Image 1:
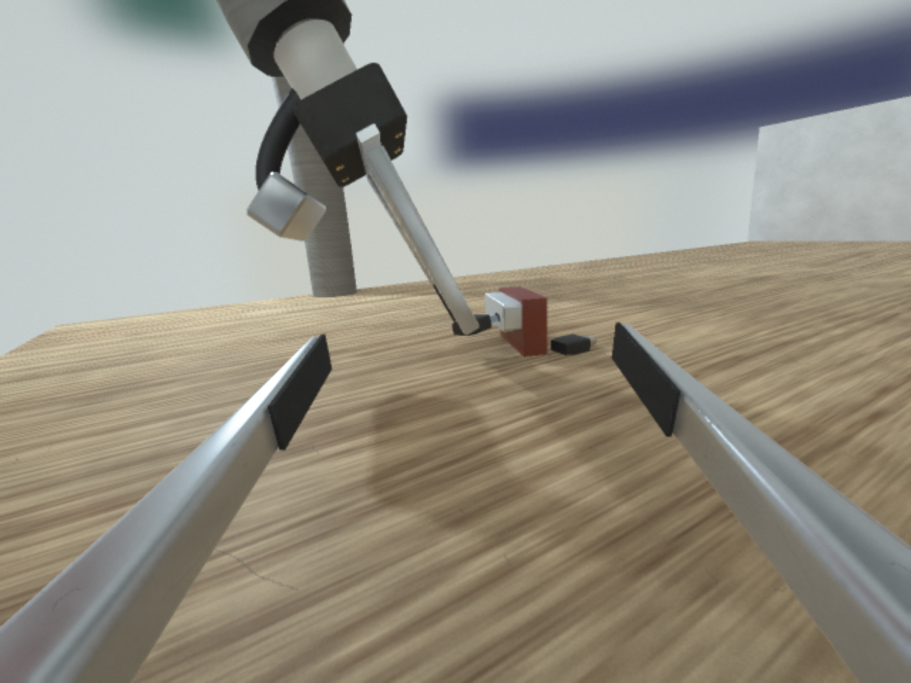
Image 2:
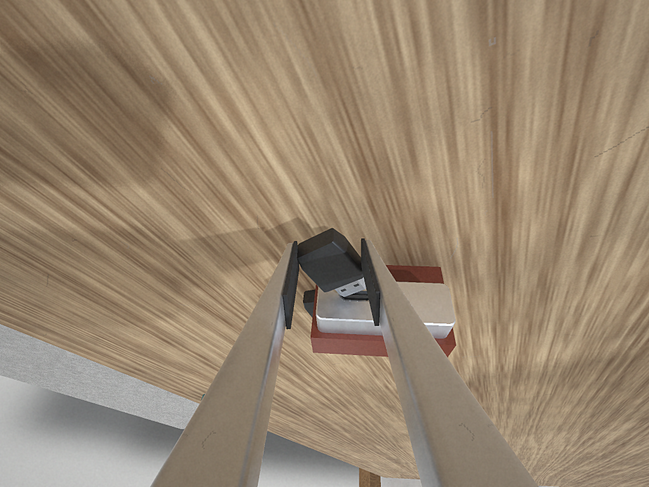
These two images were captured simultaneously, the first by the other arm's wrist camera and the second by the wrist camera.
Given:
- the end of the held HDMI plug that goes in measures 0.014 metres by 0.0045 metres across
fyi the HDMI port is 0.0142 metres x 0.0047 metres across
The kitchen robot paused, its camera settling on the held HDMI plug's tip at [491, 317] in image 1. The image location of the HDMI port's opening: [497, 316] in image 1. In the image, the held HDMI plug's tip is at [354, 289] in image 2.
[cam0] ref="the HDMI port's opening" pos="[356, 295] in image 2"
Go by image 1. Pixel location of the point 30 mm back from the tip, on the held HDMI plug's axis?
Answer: [460, 329]
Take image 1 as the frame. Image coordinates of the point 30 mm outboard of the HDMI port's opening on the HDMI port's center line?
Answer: [457, 320]
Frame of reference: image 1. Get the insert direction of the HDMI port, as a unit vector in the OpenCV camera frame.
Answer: [0.98, -0.09, 0.16]
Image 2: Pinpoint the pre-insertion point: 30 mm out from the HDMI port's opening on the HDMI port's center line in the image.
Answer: [359, 253]
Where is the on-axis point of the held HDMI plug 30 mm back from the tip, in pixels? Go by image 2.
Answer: [315, 244]
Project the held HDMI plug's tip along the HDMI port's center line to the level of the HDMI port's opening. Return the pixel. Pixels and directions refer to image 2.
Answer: [354, 295]
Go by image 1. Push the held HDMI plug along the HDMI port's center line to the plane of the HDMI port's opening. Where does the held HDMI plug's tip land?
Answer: [497, 316]
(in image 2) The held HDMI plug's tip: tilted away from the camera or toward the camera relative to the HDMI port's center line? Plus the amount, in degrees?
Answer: toward, 5 deg
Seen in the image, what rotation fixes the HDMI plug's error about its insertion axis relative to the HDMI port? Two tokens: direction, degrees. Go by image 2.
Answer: clockwise 5
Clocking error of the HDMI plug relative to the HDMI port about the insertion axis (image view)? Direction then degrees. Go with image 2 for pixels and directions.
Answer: CCW 5 deg
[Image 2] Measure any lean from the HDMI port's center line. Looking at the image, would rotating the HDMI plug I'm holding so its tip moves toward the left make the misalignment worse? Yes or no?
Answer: No
